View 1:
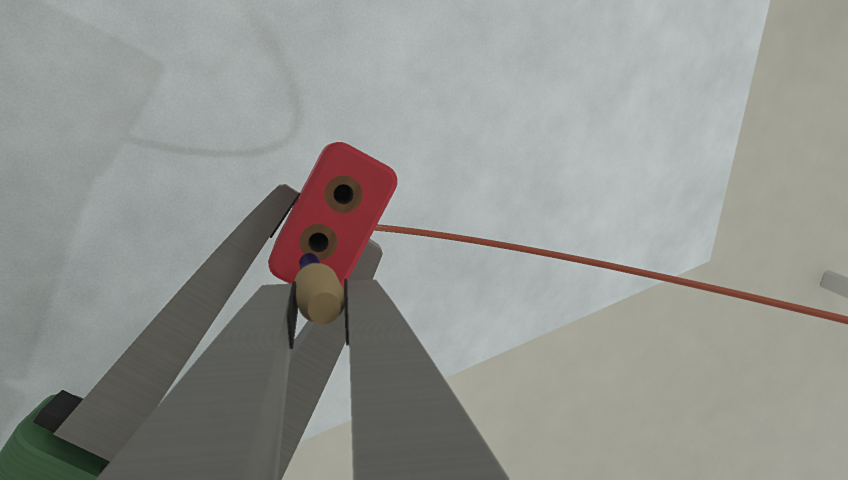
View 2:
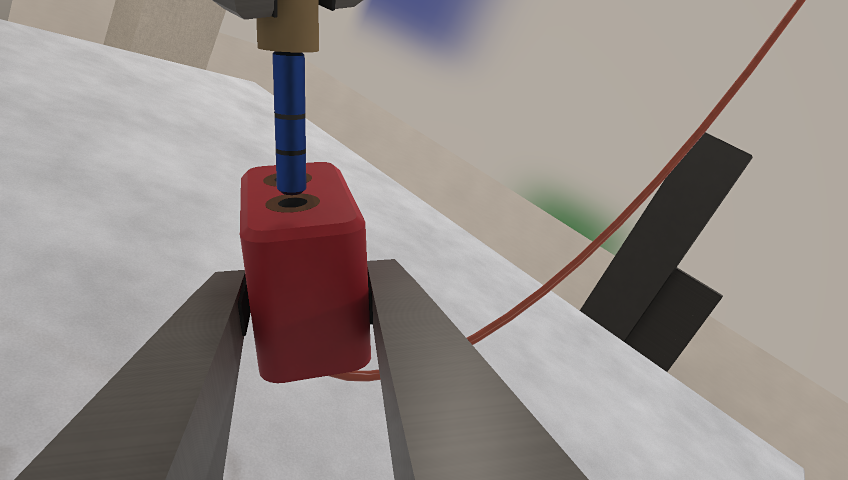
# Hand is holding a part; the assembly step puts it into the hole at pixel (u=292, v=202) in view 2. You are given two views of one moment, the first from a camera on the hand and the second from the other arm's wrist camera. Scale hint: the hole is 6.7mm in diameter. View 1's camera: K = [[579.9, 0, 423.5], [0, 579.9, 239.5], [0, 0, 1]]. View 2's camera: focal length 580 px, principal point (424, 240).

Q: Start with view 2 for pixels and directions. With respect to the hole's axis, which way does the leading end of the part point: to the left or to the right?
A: Left

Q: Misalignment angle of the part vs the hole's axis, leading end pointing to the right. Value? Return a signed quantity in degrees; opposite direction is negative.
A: -4

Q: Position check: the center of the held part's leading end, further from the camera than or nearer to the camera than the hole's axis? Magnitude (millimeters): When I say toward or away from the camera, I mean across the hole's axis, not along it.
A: Nearer, 7 mm
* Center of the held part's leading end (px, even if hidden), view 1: (308, 261)
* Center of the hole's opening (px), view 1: (318, 242)
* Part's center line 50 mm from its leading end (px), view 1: (322, 304)
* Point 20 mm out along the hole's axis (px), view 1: (319, 252)
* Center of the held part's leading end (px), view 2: (291, 192)
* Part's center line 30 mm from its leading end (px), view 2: (288, 49)
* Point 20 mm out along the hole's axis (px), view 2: (284, 117)
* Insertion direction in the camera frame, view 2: [0.00, 0.91, 0.41]
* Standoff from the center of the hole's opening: 5 mm
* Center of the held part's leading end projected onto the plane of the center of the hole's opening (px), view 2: (293, 212)
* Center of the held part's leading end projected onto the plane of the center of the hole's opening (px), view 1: (308, 259)

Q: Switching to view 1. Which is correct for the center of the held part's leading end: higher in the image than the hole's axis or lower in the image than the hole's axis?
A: Lower
